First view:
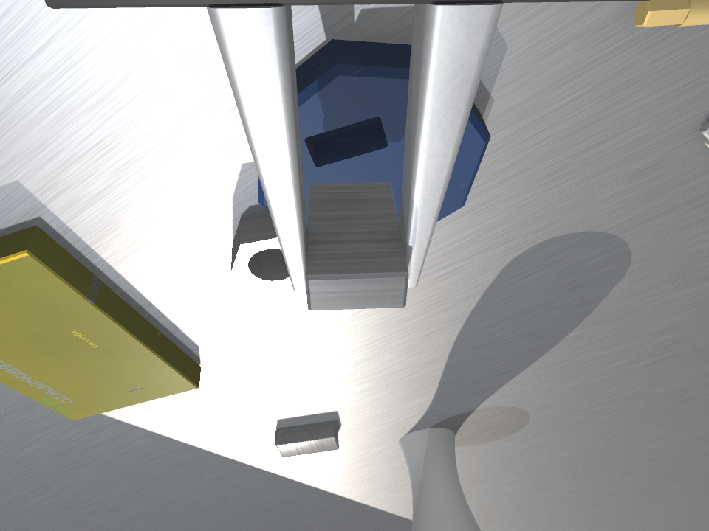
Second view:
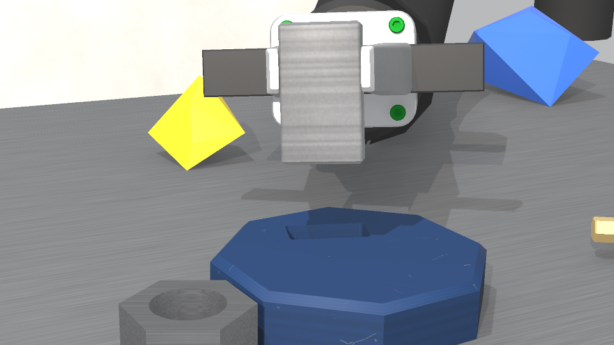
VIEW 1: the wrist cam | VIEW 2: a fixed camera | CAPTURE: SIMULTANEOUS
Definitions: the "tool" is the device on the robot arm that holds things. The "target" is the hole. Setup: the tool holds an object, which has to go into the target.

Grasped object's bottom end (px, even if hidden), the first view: x=350, y=198
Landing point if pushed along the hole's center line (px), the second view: x=322, y=234
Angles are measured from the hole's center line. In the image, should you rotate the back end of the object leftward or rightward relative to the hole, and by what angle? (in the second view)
Rightward, 2°
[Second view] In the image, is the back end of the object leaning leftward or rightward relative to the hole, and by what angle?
Leftward, 2°
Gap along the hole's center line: 19 mm
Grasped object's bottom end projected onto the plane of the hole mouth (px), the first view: x=342, y=150
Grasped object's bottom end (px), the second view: x=323, y=162
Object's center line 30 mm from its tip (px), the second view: x=321, y=42
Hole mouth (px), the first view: x=346, y=142
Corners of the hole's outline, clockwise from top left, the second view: x=284, y=225, x=362, y=222, x=371, y=236, x=290, y=239
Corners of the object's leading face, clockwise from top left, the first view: x=311, y=184, x=388, y=183, x=386, y=211, x=313, y=213
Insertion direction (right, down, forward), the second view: [-0.01, 0.96, 0.28]
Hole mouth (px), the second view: x=327, y=231
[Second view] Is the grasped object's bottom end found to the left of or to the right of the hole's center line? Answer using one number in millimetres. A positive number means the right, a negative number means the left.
-1
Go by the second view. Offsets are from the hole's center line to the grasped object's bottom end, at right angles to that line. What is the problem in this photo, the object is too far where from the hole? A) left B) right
A
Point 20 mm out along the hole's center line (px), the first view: x=354, y=192
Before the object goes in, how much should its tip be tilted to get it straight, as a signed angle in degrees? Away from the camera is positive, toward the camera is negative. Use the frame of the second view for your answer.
+10°
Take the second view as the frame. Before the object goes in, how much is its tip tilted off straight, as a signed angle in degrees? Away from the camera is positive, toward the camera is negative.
-10°
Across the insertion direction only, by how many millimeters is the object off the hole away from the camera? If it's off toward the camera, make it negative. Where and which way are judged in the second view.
-2 mm
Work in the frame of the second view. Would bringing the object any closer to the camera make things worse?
Yes
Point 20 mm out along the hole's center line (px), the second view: x=329, y=157
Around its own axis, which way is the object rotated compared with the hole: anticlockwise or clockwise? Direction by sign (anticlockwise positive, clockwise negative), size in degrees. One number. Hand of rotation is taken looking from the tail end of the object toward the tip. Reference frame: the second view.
-16
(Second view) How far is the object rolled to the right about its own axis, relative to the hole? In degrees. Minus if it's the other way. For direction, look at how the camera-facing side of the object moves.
-16
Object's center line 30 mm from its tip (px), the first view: x=356, y=277
